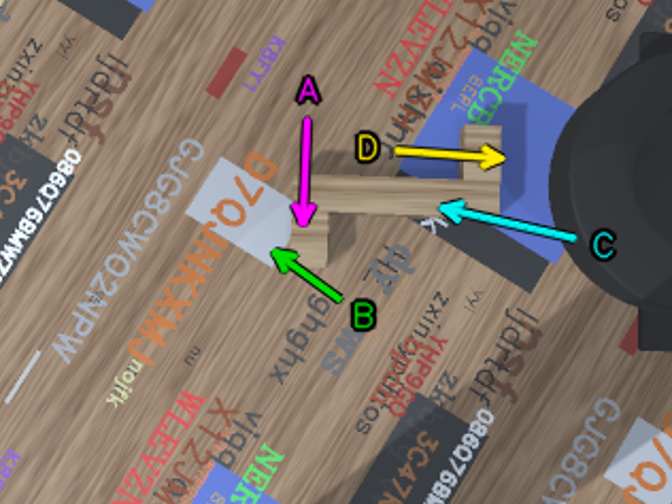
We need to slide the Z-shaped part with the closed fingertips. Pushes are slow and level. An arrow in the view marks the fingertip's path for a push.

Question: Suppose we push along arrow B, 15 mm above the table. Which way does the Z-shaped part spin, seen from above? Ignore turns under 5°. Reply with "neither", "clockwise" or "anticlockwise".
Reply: clockwise
